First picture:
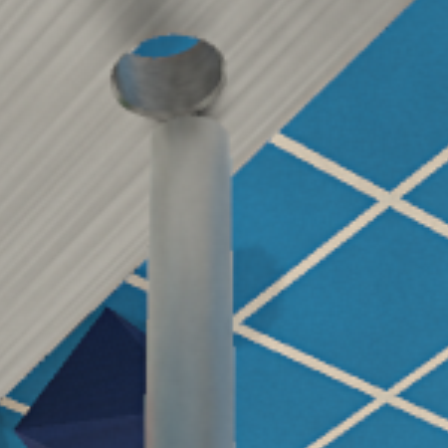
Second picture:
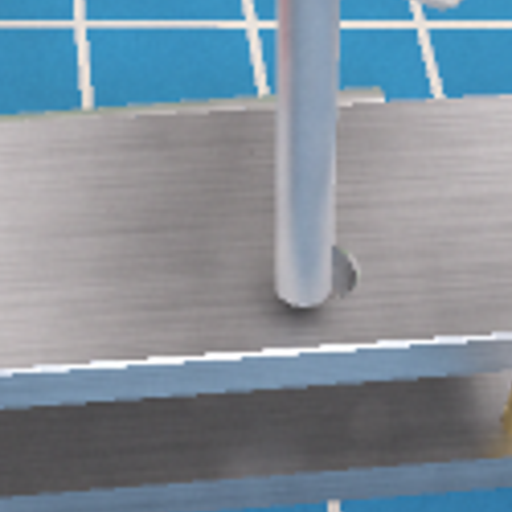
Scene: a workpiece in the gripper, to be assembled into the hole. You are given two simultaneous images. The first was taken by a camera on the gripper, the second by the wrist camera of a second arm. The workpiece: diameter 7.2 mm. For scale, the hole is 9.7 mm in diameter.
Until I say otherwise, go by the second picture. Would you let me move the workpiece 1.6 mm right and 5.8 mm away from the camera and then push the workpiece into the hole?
No. Tilt the workpiece's tail end 7° right, pivoting on its tip. Then make that move, and slide it straight in.
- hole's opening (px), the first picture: (169, 77)
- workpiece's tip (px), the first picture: (190, 141)
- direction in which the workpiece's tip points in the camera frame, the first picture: [0.03, -0.75, 0.66]
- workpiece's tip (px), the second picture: (303, 285)
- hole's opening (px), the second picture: (320, 269)
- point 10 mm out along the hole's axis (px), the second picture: (331, 219)
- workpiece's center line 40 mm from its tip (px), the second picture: (308, 54)
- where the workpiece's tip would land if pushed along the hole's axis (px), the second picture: (300, 298)
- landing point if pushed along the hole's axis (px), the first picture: (187, 121)

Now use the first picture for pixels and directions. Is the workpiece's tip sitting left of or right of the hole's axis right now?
right

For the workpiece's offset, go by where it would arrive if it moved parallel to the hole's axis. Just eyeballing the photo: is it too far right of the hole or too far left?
It's too far right.
